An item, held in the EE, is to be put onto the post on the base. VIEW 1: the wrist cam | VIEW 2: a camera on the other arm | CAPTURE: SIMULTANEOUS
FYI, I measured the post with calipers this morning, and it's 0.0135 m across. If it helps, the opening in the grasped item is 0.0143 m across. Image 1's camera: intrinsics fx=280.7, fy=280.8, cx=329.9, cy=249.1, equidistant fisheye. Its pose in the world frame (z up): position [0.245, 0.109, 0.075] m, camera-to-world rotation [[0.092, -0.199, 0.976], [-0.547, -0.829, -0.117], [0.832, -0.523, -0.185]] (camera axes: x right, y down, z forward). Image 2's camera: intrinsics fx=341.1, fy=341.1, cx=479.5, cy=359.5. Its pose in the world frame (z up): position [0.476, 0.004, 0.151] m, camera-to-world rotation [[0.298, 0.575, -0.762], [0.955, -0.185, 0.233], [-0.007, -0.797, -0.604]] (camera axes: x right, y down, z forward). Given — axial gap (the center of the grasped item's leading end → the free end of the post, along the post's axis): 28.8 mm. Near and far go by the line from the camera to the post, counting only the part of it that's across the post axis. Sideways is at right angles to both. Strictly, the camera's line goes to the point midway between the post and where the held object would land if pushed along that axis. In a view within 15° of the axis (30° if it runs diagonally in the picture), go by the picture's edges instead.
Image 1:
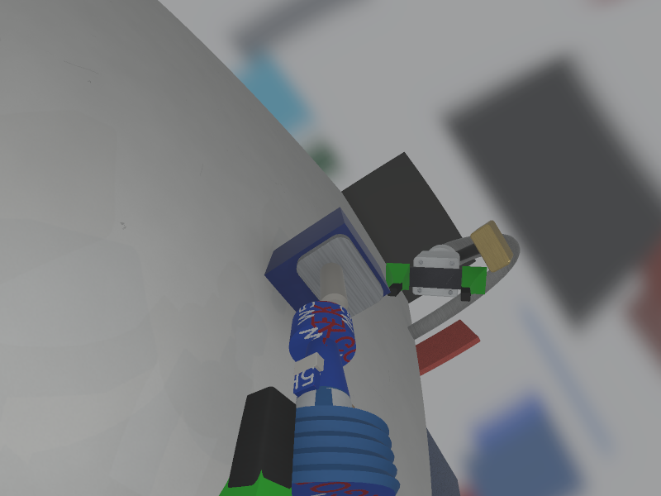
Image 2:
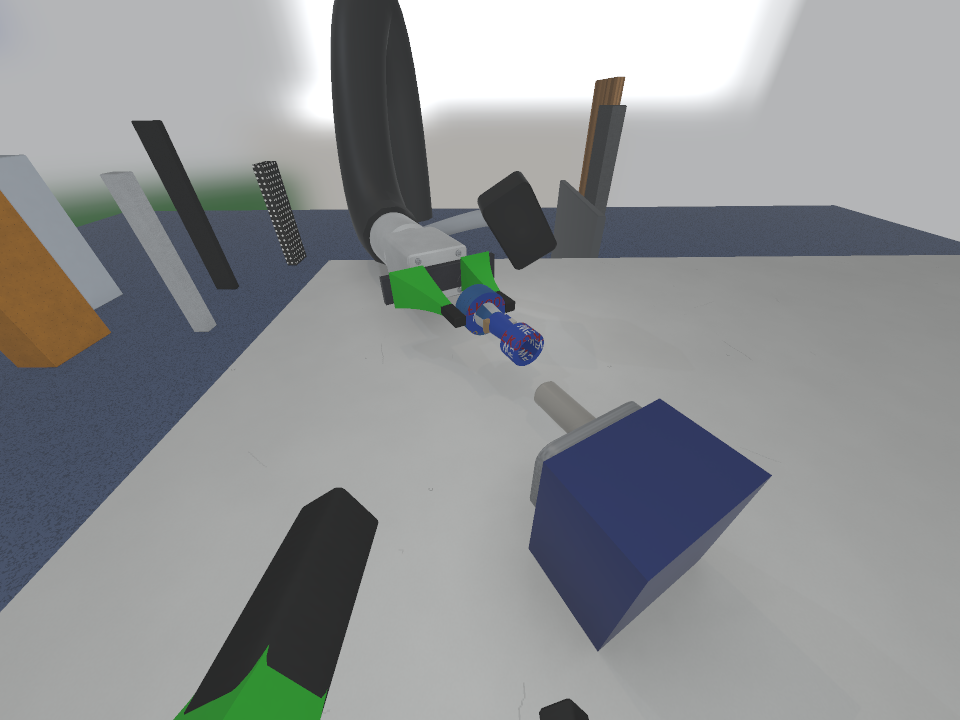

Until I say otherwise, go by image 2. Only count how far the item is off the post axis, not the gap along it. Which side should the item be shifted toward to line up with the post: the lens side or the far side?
the lens side

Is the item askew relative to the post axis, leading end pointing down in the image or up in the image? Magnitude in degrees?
0 deg

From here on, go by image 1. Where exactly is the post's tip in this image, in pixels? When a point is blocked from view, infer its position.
(334, 307)

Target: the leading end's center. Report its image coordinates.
(322, 325)

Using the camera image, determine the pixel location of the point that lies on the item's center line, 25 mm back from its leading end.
(323, 376)

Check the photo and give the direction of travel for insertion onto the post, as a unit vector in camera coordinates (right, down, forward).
[-0.03, -0.38, 0.92]

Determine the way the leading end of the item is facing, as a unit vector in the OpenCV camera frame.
[-0.03, -0.38, 0.92]

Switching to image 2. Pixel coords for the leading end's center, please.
(528, 350)

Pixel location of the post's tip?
(542, 390)

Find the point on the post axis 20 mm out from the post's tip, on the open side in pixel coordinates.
(518, 368)

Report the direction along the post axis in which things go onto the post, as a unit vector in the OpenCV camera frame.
[0.51, 0.52, -0.69]

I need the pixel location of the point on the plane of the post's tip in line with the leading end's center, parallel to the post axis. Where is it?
(563, 378)

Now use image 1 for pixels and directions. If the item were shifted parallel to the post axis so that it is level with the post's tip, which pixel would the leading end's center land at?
(321, 286)
